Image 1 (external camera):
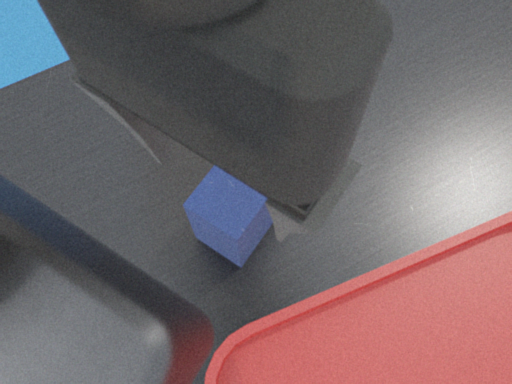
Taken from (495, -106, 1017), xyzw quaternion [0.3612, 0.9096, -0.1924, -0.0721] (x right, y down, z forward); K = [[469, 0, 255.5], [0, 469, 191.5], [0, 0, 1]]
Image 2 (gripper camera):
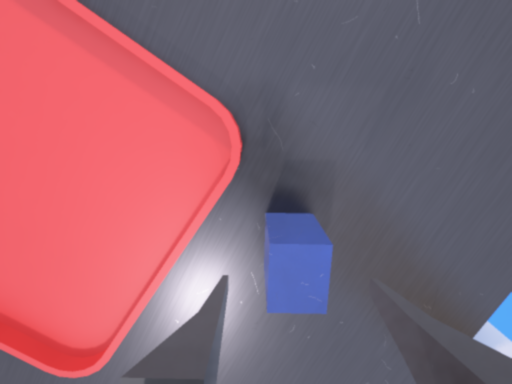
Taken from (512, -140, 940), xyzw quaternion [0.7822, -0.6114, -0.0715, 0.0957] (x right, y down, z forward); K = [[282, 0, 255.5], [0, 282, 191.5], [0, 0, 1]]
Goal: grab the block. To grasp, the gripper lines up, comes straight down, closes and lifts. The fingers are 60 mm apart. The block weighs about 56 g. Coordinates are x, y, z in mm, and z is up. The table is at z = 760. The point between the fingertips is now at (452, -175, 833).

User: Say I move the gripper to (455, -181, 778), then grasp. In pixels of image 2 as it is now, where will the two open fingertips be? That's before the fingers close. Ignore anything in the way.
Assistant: (247, 230) and (344, 232)

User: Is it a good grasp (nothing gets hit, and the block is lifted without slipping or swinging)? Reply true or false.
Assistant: true

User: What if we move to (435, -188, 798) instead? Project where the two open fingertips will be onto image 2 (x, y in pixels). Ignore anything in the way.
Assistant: (251, 279) and (357, 282)

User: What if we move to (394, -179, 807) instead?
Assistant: (218, 348) and (324, 350)

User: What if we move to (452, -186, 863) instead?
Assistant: (253, 338) and (437, 343)

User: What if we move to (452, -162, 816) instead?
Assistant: (205, 256) and (330, 259)

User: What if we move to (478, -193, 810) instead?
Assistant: (281, 218) and (403, 221)

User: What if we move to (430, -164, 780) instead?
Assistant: (211, 262) and (307, 264)

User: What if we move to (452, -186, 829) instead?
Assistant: (254, 282) and (389, 285)

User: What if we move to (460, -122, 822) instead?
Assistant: (119, 227) and (254, 231)
